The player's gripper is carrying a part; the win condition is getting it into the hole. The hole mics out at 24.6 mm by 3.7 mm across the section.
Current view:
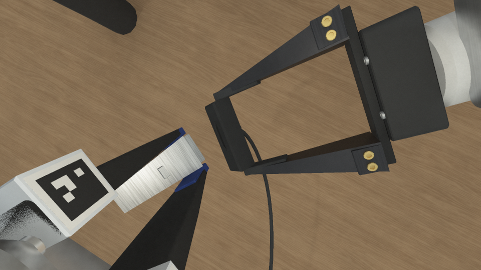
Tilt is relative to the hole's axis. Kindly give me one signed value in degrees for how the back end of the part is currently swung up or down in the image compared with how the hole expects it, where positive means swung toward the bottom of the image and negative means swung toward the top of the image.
+10.4°

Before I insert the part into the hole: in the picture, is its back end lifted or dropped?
Dropped
